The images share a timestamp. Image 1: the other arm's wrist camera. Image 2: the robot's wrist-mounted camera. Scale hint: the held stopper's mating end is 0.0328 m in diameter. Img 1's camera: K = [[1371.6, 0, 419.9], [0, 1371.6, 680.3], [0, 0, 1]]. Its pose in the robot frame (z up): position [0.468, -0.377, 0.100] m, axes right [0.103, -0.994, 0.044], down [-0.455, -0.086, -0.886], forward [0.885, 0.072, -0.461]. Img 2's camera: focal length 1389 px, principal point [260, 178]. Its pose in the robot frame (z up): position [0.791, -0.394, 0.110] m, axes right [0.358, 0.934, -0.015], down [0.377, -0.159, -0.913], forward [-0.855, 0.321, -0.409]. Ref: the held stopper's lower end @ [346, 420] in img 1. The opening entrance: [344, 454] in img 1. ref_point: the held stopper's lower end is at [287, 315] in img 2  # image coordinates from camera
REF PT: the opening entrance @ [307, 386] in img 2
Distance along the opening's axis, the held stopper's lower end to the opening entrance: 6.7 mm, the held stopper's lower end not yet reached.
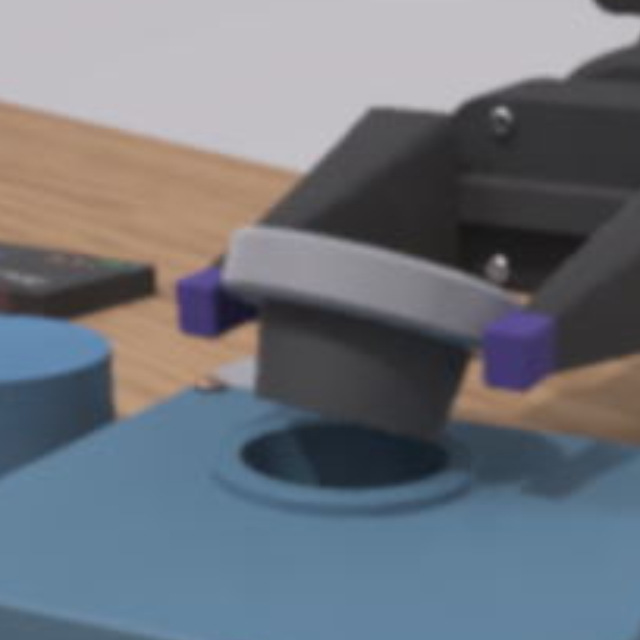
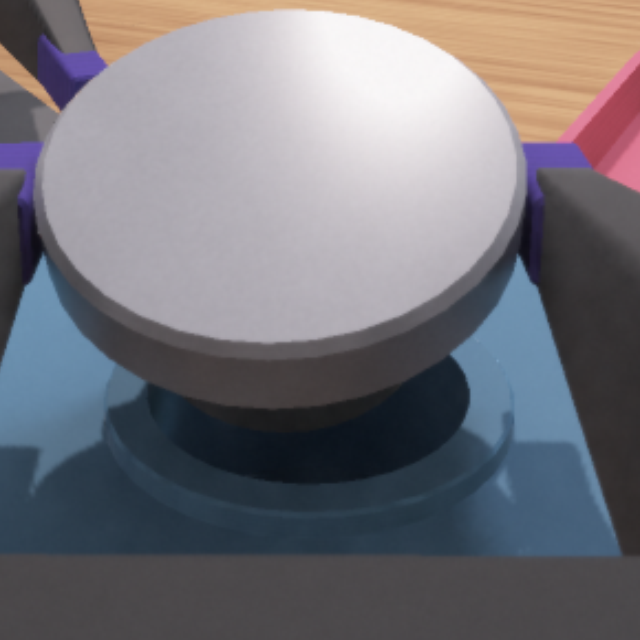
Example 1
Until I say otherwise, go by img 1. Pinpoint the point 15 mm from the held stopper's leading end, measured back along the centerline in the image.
[368, 323]
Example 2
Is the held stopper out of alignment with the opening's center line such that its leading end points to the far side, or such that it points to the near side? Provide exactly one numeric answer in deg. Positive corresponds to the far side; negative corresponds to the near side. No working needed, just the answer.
-17
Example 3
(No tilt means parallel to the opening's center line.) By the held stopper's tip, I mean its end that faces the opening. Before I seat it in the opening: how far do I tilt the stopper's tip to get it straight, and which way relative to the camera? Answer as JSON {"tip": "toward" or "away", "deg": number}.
{"tip": "away", "deg": 17}
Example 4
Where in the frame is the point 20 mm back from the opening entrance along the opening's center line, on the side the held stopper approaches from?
[347, 328]
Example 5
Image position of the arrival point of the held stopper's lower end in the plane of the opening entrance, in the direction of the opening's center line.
[345, 462]
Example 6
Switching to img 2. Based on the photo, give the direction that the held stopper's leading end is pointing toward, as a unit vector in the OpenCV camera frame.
[0.05, 0.71, 0.71]
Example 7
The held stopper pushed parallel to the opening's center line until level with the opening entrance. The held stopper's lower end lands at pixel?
[288, 370]
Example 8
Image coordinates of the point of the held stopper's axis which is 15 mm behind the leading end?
[281, 216]
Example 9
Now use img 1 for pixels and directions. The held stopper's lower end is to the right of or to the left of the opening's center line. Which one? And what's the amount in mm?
0 mm
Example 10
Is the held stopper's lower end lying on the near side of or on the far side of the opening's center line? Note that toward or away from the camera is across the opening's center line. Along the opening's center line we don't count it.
Near side
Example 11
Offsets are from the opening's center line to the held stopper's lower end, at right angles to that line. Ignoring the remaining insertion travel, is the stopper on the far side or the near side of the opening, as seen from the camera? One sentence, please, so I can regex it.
It is on the near side.
